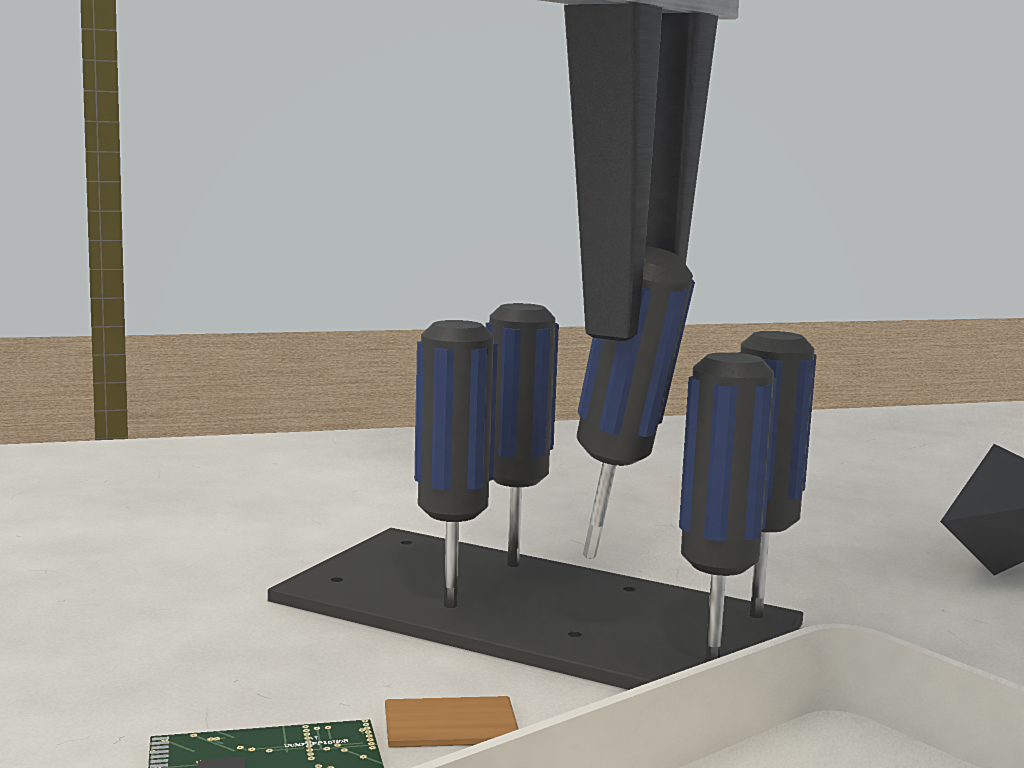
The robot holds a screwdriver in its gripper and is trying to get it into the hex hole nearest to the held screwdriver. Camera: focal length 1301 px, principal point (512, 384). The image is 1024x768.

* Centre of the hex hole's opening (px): (574, 634)
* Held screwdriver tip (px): (589, 556)
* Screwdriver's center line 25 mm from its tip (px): (607, 472)
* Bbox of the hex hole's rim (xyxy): [567, 631, 582, 637]
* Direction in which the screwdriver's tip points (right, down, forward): [-0.16, 0.90, 0.41]
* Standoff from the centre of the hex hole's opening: 21.9 mm
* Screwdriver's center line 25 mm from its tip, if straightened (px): (593, 463)
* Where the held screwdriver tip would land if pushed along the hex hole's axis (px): (585, 635)
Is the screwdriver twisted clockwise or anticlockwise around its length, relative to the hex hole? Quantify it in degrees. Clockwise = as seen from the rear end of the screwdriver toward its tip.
Unclear from this view: somewhere between 30 degrees clockwise and 4 degrees anticlockwise. I'd look again from closer, or from another side.
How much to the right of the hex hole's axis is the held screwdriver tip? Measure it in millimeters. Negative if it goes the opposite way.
+2.7
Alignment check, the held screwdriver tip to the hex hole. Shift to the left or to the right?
Left
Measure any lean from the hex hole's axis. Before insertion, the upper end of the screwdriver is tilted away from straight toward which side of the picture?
Right
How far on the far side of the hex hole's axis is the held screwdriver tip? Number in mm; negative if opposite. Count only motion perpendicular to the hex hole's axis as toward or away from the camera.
0.0
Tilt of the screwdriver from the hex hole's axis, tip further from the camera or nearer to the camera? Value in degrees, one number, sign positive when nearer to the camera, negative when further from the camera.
-12
